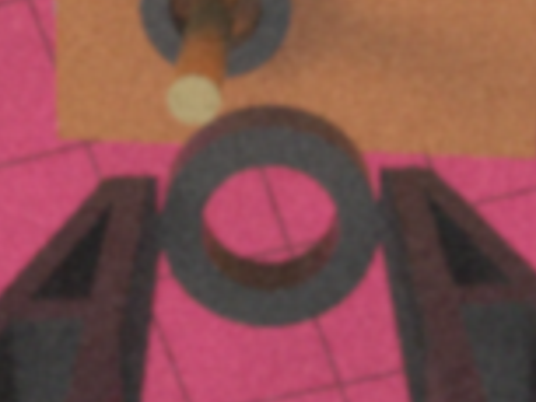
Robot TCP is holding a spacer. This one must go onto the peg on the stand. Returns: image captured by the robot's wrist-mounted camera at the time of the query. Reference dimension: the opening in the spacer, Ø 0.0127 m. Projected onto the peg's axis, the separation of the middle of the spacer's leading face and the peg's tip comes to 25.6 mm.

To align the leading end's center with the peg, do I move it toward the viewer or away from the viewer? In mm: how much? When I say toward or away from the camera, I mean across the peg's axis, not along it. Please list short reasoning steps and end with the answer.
Leading end at (269, 201), peg at (193, 100)
Gap along the axis ≈ 25.6 mm
Pushed straight on, it lands at (279, 98)
Its miss has a component of 15.7 px toward the viewer
Scale that way ≈ 8.08 px/mm
Offset = 15.7 / 8.08 = 1.9 mm
Answer: Away, 1.9 mm
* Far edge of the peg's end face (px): (189, 124)
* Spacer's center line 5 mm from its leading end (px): (270, 225)
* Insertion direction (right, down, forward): [0.03, -0.29, 0.96]
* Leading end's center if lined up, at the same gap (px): (169, 203)
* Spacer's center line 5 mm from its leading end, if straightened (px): (267, 226)
